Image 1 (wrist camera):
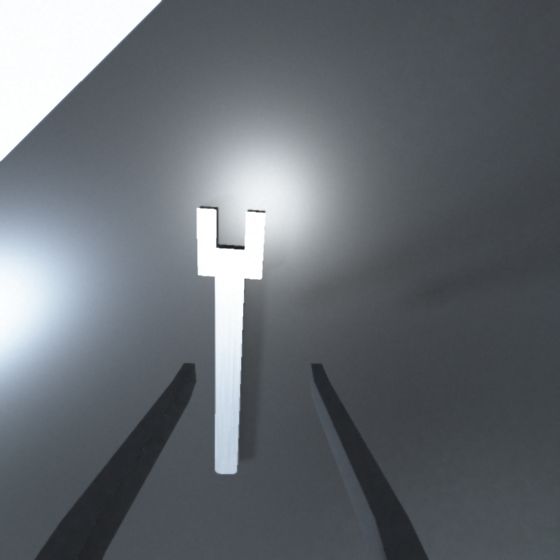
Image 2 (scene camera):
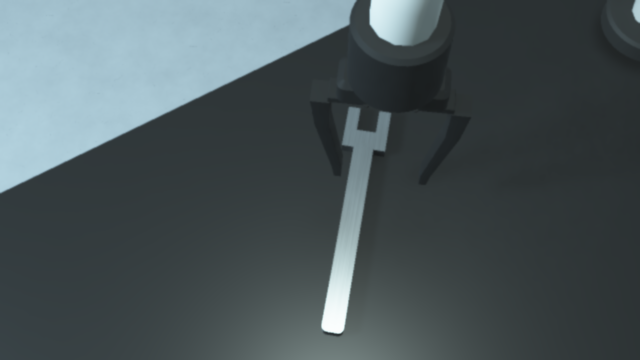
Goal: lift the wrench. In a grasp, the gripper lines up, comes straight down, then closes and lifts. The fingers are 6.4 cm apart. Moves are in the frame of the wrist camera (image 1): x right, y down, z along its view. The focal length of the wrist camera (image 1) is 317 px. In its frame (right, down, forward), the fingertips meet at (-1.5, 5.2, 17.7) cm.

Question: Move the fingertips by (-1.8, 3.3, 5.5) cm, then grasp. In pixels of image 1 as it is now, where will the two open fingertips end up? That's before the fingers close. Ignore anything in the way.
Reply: (190, 395) and (278, 395)

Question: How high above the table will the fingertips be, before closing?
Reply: 0.8 cm

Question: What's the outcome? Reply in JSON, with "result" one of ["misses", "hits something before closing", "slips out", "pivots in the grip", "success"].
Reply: {"result": "success"}
